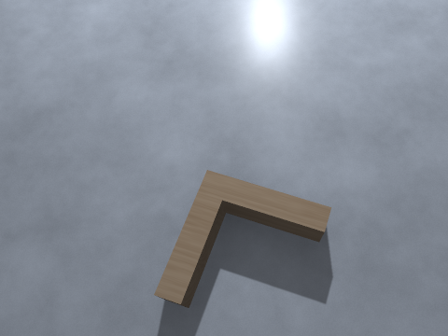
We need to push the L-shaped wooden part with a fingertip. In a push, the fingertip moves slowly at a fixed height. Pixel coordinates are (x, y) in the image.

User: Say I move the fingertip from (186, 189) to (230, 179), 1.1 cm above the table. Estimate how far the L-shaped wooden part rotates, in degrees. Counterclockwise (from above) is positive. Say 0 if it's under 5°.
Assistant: -17
